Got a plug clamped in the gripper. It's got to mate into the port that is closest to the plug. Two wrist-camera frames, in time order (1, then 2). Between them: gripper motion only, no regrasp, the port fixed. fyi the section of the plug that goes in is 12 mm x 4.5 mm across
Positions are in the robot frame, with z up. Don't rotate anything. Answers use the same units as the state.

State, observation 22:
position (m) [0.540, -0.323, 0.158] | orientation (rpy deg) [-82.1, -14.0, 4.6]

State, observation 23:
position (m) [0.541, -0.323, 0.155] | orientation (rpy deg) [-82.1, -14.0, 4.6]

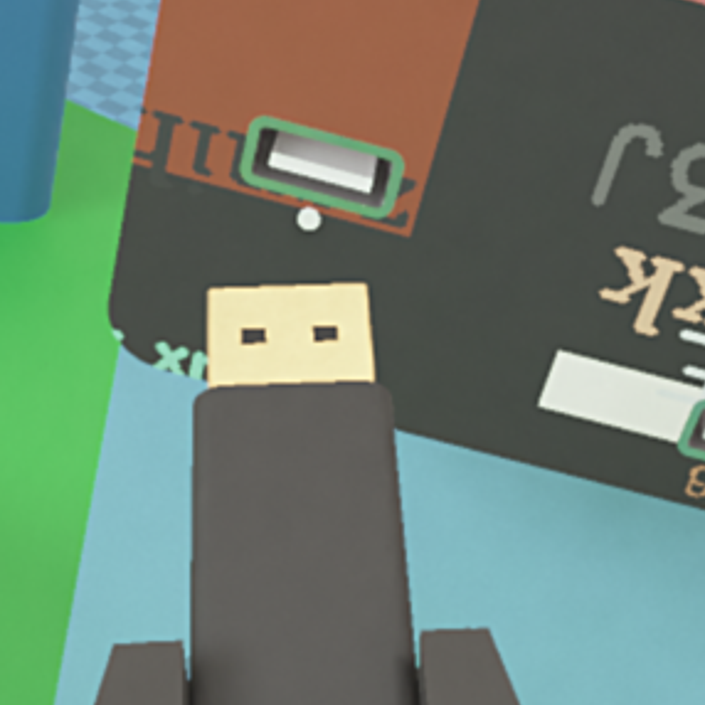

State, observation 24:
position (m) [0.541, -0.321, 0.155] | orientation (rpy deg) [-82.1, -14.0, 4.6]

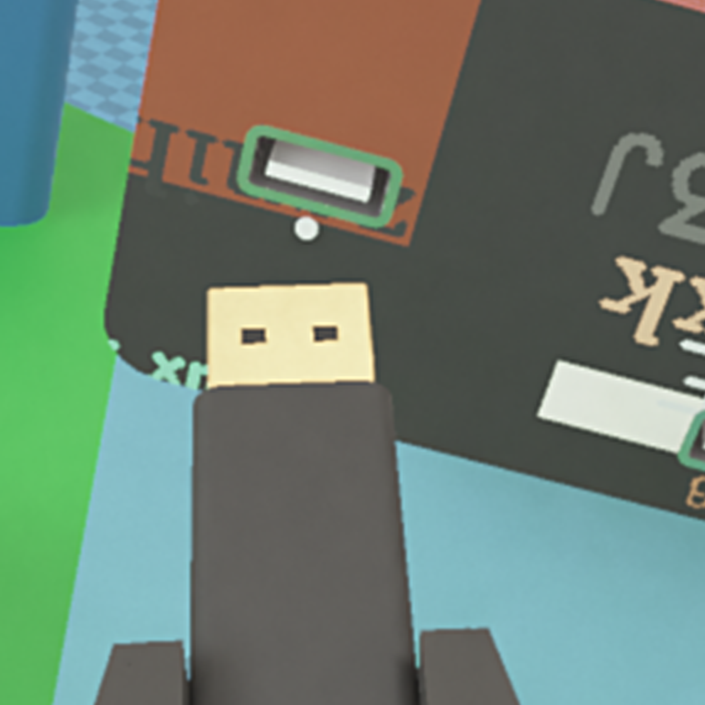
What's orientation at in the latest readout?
[-82.1, -14.0, 4.6]
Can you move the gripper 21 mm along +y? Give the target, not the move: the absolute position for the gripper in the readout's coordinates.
[0.541, -0.300, 0.155]
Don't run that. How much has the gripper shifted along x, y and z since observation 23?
[0.000, 0.002, 0.000]
